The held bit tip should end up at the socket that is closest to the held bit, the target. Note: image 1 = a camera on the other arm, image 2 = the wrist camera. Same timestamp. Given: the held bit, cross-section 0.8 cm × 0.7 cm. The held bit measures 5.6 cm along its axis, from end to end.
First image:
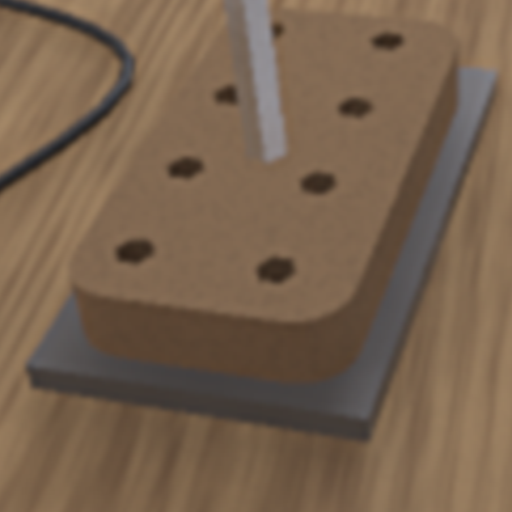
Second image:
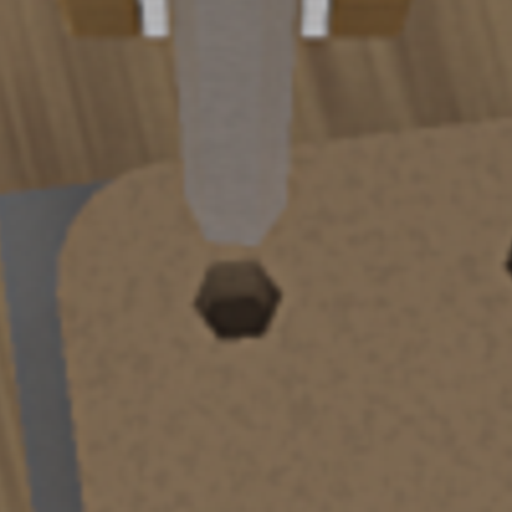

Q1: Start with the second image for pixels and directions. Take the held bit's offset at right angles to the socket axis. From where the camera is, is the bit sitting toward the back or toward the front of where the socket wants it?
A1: front
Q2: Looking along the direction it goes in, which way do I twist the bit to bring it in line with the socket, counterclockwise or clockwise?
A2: Twist it 12.4° counterclockwise.
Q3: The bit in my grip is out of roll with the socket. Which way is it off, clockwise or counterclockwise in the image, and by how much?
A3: Clockwise, by 12.4°.
